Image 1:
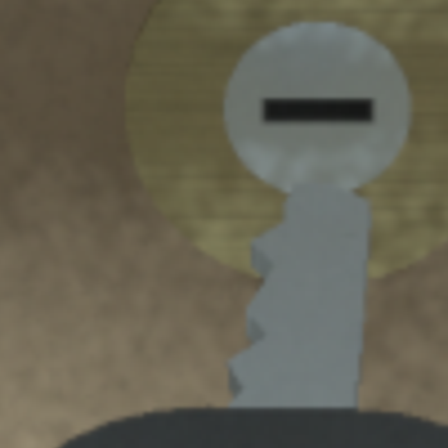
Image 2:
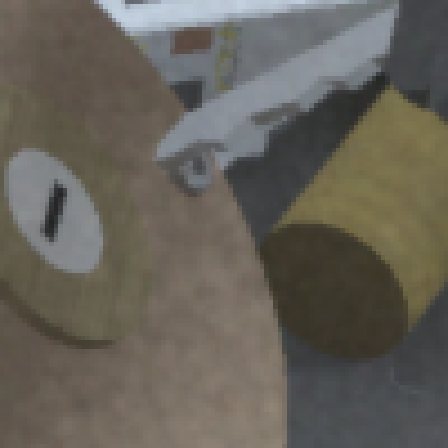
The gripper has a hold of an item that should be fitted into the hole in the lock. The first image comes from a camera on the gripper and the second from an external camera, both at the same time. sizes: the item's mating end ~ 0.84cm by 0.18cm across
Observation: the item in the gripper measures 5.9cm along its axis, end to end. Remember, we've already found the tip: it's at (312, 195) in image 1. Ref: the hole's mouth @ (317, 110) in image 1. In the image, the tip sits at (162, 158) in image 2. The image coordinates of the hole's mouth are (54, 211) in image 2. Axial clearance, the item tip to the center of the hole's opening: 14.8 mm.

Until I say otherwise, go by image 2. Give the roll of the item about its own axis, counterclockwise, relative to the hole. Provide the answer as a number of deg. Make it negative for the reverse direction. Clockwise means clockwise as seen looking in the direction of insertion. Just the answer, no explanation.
+2
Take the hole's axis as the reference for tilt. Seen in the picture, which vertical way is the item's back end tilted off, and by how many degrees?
Down, 4°
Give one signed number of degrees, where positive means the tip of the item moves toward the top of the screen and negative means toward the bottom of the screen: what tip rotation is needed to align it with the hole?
-4
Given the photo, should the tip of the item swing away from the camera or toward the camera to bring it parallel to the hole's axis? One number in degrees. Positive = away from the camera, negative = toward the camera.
-3
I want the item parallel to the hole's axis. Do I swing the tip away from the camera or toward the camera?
Toward
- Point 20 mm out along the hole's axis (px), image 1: (322, 210)
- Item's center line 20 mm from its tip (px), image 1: (295, 326)
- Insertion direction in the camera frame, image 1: [0.04, -0.34, 0.94]
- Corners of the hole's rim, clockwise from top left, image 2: (54, 179), (67, 191), (53, 244), (40, 232)
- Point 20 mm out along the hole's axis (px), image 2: (193, 126)
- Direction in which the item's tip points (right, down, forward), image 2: [-0.74, 0.39, 0.54]
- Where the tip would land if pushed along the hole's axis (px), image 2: (59, 221)
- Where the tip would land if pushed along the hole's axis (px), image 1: (309, 122)
